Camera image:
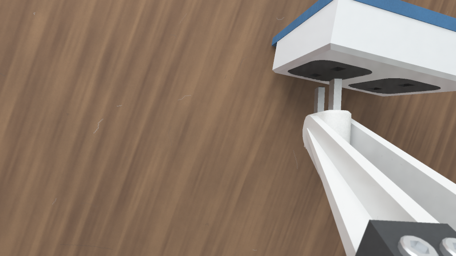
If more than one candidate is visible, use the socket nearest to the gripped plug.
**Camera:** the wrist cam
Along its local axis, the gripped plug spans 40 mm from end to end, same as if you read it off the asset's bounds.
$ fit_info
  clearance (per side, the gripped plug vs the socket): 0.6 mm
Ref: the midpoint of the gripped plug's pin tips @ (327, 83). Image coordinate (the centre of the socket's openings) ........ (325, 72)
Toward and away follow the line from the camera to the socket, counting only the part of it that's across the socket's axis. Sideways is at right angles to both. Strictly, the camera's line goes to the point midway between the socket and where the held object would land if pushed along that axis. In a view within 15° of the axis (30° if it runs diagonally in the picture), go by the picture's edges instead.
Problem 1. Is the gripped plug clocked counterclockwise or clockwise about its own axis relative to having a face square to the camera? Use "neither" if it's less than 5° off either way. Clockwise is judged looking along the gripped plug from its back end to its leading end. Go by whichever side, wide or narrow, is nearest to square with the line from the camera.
clockwise
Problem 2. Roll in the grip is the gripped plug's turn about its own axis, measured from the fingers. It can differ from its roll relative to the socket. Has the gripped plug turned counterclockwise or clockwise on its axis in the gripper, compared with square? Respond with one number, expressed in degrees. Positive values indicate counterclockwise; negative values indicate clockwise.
0
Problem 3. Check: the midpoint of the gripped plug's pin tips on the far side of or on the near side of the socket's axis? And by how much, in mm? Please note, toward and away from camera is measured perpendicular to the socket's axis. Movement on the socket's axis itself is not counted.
Can't tell exactly from this view: probably between 8.0 mm to the near side and 2.0 mm to the far side. I'd look again from closer, or from another side.
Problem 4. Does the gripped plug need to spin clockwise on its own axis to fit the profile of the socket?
yes
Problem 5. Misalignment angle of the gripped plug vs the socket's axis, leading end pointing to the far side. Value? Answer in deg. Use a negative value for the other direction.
1
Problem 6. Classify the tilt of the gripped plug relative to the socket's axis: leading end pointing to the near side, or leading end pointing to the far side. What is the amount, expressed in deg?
1° to the far side
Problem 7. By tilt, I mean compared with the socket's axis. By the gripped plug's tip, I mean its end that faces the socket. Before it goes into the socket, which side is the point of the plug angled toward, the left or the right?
It's angled toward the left.
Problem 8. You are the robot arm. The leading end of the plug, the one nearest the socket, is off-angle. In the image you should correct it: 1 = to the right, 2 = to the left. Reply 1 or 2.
1
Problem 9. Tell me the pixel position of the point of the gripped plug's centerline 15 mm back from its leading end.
(326, 109)
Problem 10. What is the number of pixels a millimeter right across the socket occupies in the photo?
1.8
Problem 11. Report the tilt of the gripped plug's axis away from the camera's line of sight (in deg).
77
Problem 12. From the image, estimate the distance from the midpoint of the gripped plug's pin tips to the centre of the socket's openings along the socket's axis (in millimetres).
6.3
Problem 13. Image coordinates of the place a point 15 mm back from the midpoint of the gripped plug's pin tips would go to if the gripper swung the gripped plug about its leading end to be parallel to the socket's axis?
(322, 108)
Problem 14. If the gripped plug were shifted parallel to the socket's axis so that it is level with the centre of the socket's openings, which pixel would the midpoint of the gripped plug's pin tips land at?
(329, 73)
